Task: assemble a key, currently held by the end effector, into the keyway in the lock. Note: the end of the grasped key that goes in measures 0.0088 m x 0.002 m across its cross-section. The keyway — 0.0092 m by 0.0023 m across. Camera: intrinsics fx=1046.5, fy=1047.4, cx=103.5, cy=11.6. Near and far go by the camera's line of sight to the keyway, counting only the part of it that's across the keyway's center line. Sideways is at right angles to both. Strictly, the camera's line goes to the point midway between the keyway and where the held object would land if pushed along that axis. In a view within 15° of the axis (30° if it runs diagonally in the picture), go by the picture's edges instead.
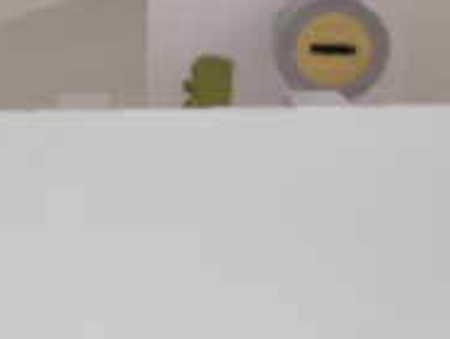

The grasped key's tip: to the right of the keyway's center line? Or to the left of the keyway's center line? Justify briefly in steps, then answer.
Tip at (210, 60), keyway at (332, 49)
Gap along the axis ≈ 9.7 mm
Pushed straight in, it lands at (207, 47)
Its miss has a component of 113.2 px left
Scale that way ≈ 5.09 px/mm
Offset = 113.2 / 5.09 = 22.2 mm
Answer: Left
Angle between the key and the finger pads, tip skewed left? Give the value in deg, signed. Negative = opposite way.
-8
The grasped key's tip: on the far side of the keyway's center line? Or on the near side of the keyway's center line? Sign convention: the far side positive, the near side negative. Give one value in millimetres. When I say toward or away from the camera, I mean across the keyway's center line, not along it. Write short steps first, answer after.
Tip at (210, 60), keyway at (332, 49)
Gap along the axis ≈ 9.7 mm
Pushed straight in, it lands at (207, 47)
Its miss has a component of 52.2 px to the near side
Scale that way ≈ 4.9 px/mm
Offset = 52.2 / 4.9 = 10.7 mm
Answer: -10.7
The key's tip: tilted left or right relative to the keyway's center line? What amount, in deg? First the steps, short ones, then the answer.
Tip at (210, 60)
20 mm back along its center line: (205, 95)
If it were straight, that would be at (216, 89)
The difference has a component of 12.9 px left
At about 5.85 px/mm, that's 12.9 / 5.85 = 2.2 mm
Its back end leans asin(2.2 / 20) = 6° that way, so its tip points right
Answer: Right, 6°
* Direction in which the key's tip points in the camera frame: [0.14, -0.26, 0.96]
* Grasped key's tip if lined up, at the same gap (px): (341, 61)
